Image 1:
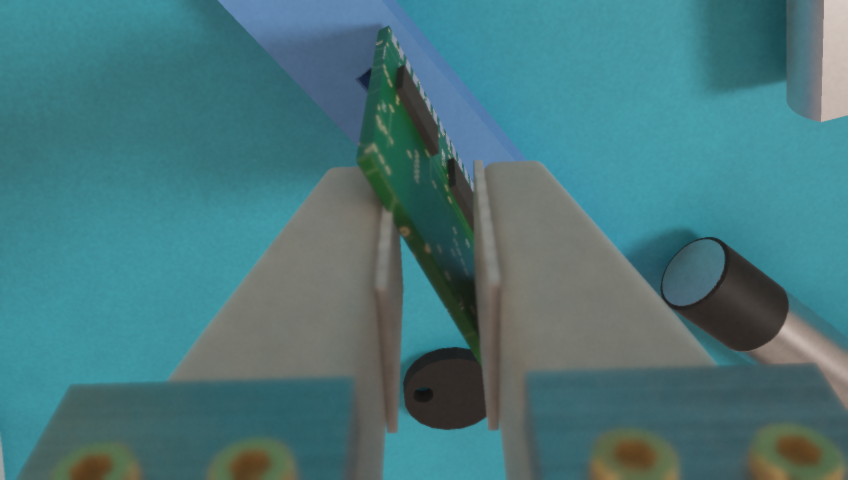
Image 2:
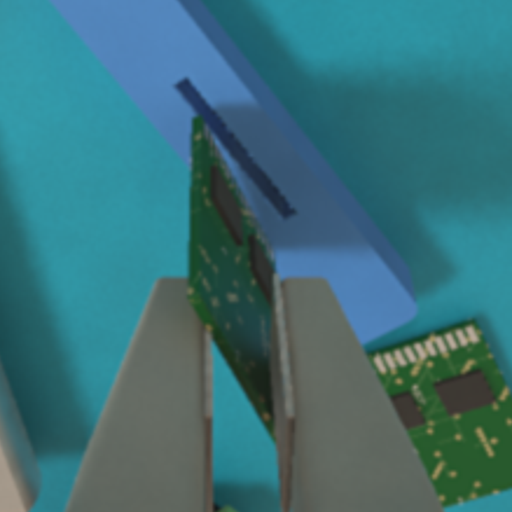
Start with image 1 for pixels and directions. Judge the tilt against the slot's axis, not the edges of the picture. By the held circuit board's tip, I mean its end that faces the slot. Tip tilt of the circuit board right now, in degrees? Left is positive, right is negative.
-4°
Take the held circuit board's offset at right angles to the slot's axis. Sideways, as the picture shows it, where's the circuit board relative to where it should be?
Too far right
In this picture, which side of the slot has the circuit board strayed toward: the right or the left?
It has strayed toward the right.
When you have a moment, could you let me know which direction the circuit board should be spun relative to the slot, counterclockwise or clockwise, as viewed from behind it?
Counterclockwise
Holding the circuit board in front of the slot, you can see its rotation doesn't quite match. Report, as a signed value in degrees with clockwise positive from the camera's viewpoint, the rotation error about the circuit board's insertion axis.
+12 degrees
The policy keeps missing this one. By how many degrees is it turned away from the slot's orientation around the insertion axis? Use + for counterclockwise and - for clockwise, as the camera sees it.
-12°
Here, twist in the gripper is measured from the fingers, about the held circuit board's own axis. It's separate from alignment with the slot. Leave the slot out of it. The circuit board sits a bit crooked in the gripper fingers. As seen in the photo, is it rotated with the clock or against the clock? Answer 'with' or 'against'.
against
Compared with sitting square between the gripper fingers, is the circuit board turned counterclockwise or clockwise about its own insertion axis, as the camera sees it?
Counterclockwise
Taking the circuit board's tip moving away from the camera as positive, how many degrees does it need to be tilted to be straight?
-3°
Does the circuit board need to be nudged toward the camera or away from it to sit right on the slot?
Away from it
